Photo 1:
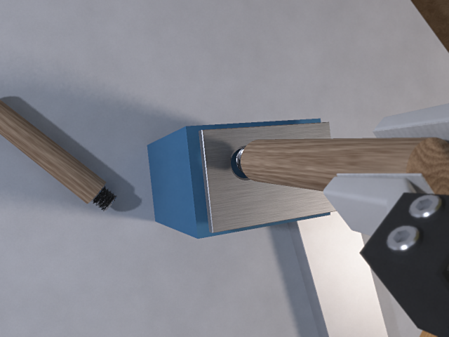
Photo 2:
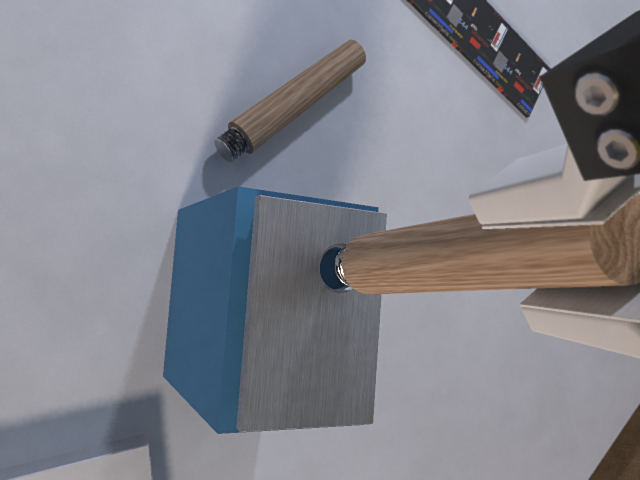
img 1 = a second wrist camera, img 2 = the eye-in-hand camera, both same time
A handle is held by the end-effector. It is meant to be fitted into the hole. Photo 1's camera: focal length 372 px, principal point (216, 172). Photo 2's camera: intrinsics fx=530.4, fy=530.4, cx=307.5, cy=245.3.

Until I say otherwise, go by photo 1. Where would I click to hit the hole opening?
(245, 163)
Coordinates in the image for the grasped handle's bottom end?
(249, 159)
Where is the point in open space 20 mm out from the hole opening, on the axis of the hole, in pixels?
(263, 160)
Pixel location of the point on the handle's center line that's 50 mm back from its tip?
(300, 163)
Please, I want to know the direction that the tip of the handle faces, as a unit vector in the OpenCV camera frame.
[-0.33, -0.06, 0.94]
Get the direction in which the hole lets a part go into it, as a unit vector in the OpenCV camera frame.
[-0.38, 0.03, 0.93]
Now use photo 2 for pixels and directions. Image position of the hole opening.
(340, 268)
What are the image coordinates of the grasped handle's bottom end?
(352, 265)
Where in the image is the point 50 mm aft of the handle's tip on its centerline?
(429, 257)
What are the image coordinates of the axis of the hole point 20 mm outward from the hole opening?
(368, 269)
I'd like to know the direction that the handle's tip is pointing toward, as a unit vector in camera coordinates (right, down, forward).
[-0.36, 0.08, 0.93]
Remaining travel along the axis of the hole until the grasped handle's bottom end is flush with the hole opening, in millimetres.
6.6 mm
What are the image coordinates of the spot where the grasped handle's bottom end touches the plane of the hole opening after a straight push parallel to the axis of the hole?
(343, 265)
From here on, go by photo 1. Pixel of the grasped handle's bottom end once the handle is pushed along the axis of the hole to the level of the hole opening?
(243, 160)
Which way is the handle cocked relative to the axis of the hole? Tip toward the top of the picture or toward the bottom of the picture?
Up
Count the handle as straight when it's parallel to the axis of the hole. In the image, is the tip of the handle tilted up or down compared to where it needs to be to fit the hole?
up
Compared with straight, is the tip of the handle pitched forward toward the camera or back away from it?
The tip is pitched back away from the camera.
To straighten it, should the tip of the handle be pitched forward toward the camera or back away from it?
The tip should be pitched forward toward the camera.
